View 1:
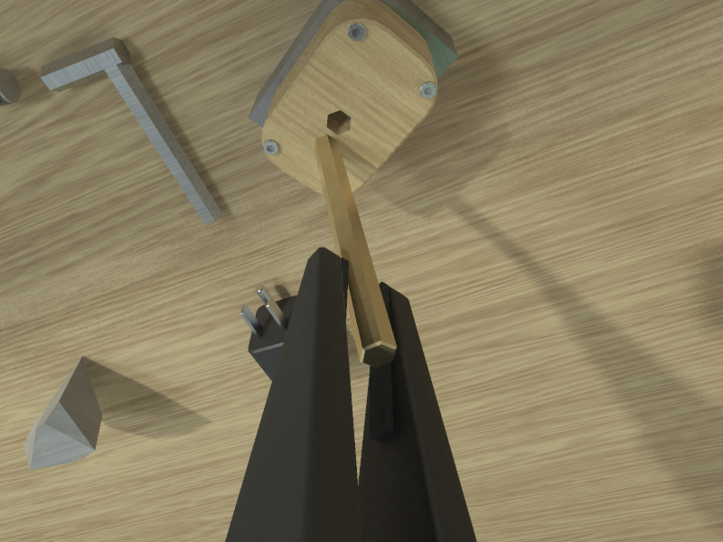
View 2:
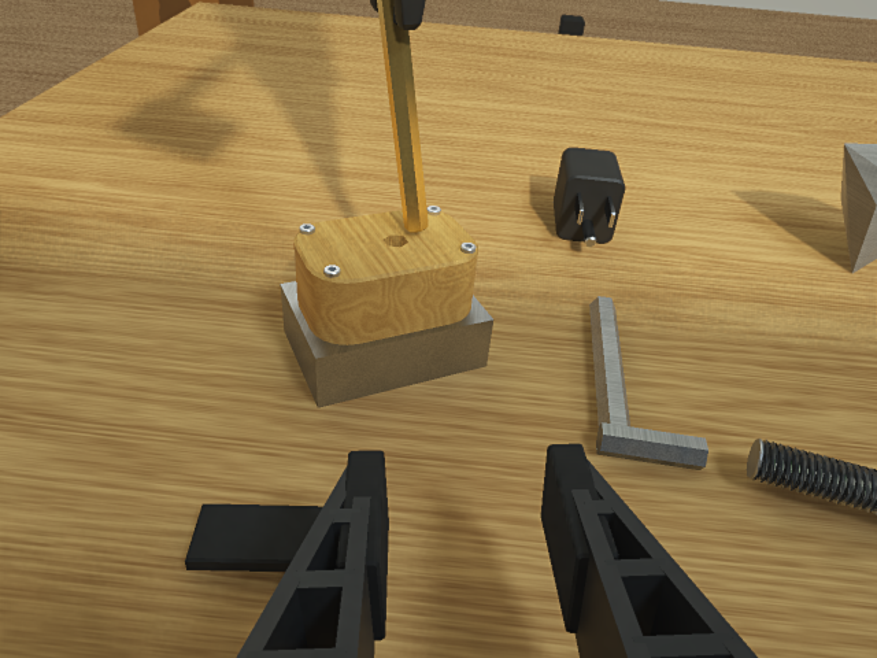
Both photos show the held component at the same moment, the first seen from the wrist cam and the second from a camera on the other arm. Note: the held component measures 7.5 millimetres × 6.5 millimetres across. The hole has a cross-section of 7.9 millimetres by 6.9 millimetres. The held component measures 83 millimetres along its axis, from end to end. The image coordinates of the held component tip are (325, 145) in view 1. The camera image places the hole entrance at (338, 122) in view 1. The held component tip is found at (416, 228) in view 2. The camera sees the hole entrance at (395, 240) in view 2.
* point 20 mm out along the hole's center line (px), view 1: (335, 155)
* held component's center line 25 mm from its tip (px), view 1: (336, 189)
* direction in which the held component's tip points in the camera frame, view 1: [-0.17, -0.64, 0.75]
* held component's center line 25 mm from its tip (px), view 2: (407, 147)
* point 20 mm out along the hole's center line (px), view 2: (398, 179)
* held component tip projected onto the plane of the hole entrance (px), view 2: (416, 236)
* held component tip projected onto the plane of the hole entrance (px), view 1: (326, 140)

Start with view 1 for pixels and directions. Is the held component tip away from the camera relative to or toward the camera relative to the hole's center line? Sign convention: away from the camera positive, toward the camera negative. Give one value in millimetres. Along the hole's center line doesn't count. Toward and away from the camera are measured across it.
+6.2

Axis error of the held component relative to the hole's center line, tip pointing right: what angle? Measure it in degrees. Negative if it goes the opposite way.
-10

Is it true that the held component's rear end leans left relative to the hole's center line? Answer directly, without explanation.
no

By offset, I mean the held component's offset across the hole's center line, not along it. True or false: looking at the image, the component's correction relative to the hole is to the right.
True

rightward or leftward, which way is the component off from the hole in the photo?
leftward
